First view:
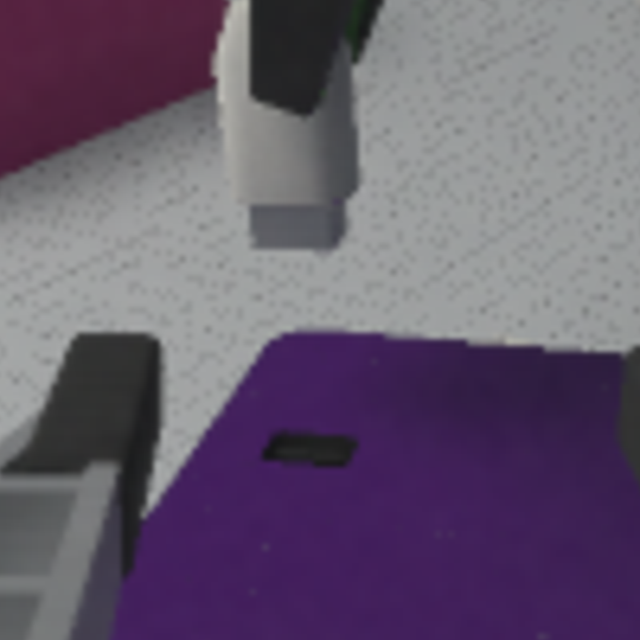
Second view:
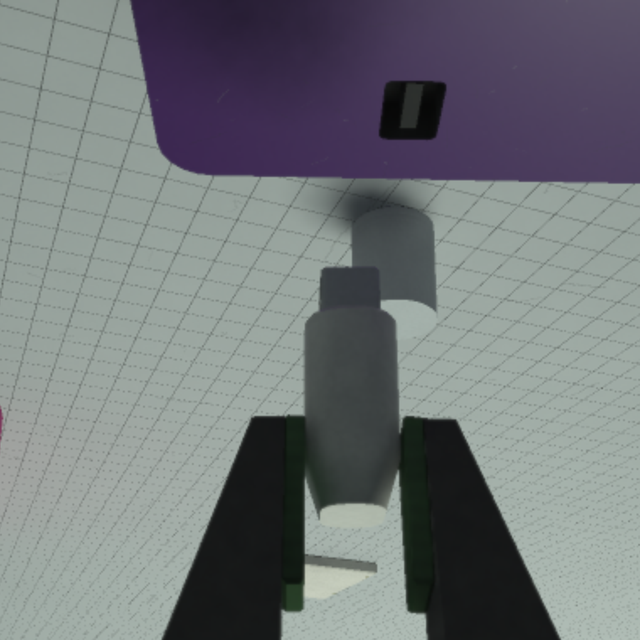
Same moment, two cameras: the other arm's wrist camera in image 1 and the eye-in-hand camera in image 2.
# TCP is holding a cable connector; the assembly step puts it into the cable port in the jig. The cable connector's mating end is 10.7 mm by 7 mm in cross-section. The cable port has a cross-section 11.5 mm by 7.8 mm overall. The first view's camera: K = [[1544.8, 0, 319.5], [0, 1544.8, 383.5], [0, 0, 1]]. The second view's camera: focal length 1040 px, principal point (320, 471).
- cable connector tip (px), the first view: (300, 240)
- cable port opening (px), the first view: (310, 448)
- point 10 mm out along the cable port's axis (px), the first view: (306, 378)
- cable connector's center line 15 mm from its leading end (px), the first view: (289, 122)
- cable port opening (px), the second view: (411, 111)
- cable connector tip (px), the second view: (348, 287)
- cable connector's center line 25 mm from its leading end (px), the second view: (351, 480)
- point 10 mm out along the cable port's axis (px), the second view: (413, 176)
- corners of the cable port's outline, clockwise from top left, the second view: (385, 80), (447, 81), (435, 140), (378, 139)
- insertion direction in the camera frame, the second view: [0.00, -0.94, 0.34]
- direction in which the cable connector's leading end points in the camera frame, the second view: [-0.01, -0.95, 0.30]
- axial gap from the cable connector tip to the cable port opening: 24.7 mm
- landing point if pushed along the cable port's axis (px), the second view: (347, 122)
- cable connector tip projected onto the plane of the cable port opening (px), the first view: (310, 415)
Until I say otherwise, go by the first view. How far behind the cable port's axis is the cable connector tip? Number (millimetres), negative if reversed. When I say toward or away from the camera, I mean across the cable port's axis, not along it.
8.6
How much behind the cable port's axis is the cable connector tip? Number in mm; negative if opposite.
8.6
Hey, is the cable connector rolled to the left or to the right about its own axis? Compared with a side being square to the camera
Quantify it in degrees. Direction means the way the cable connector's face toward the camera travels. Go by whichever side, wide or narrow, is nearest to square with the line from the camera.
Unclear from this view: probably between 38° left and 3° left. A closer look or another angle would help.
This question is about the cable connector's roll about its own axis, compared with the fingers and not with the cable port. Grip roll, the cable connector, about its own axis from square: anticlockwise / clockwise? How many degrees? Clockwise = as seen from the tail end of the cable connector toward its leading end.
0°
